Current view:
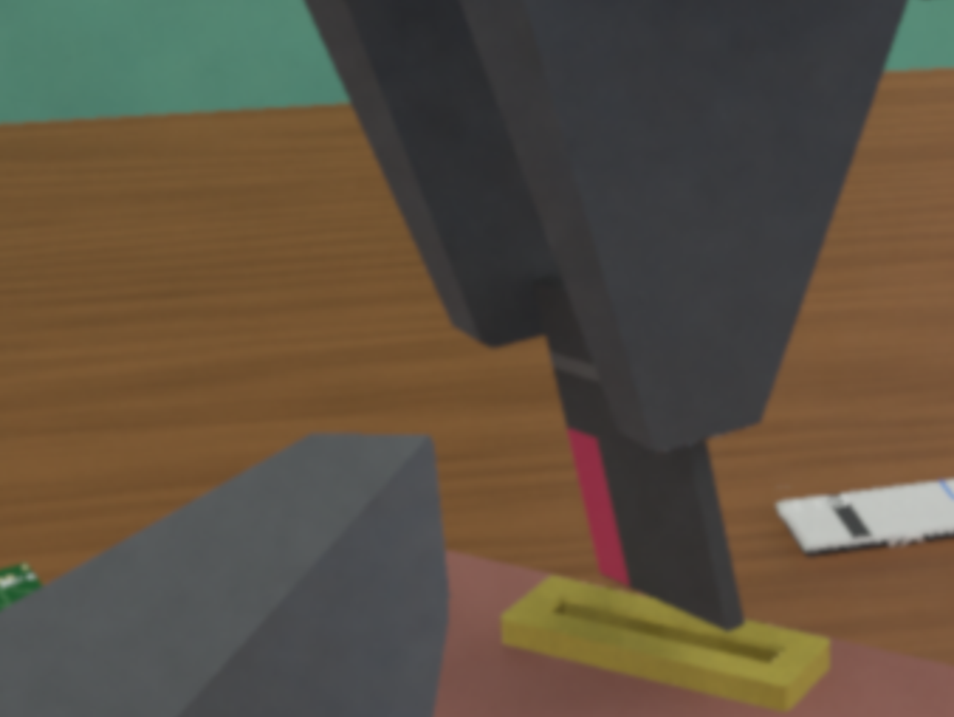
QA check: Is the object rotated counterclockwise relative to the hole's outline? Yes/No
No
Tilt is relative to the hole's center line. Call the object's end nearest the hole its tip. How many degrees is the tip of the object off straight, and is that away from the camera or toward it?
5°, toward the camera
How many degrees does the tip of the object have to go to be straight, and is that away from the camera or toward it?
5°, away from the camera
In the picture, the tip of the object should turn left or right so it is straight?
left
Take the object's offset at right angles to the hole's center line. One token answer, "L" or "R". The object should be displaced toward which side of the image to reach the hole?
L
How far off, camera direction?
0.9 mm too close to the camera.
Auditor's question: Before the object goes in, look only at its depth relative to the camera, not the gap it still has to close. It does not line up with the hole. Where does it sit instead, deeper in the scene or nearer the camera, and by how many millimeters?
Nearer the camera, 0.9 mm
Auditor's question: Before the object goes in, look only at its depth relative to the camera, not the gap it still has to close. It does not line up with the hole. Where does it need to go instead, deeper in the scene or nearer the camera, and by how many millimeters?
Deeper in the scene, 0.9 mm
